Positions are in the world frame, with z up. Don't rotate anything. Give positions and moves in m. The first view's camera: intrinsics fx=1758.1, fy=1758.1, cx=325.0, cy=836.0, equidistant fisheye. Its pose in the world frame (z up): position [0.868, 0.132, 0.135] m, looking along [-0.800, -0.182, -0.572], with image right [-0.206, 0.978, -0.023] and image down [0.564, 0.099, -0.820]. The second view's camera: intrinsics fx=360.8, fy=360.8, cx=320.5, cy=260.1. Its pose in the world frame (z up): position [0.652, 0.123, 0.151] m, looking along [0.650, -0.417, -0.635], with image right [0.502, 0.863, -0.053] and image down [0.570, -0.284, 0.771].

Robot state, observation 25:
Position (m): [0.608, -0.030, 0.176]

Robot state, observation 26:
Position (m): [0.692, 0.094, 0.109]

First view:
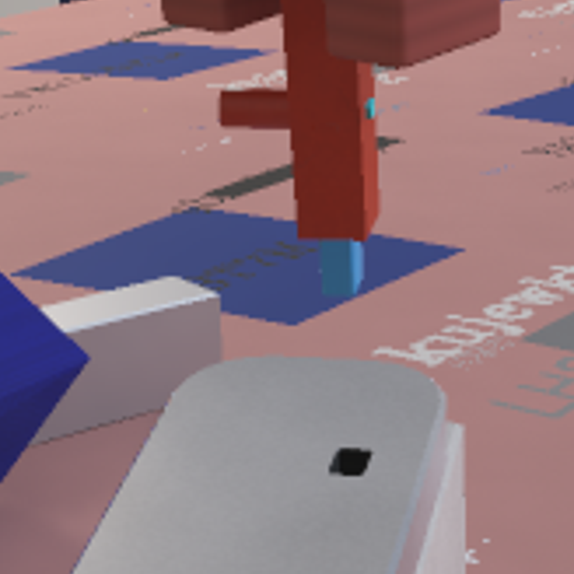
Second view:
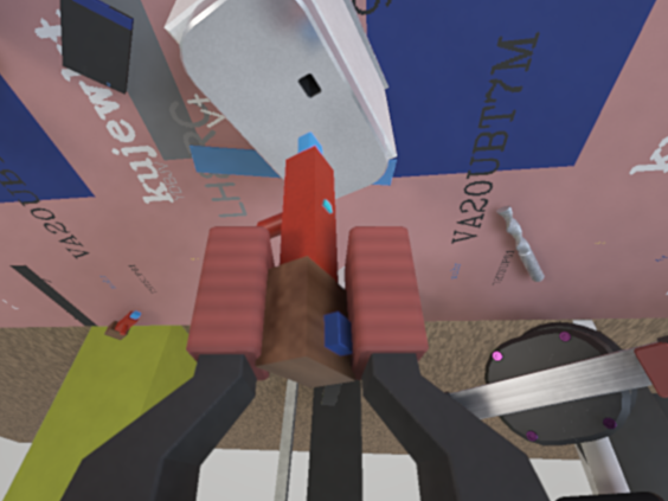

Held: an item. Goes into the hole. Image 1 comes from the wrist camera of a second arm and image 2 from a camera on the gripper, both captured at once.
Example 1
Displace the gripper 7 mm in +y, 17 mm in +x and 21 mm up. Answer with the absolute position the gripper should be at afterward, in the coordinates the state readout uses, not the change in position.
[0.709, 0.101, 0.130]
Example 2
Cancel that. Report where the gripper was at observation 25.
[0.608, -0.030, 0.176]
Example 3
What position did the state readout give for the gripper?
[0.692, 0.094, 0.109]
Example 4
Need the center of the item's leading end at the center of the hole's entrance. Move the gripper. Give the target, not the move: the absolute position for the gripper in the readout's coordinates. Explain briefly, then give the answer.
Now at [0.692, 0.094, 0.109]
Move by [-0.003, 0.000, -0.022]
x: 0.692 - 0.003 = 0.689
y: 0.094 + 0.000 = 0.094
z: 0.109 - 0.022 = 0.087
Answer: [0.689, 0.094, 0.087]
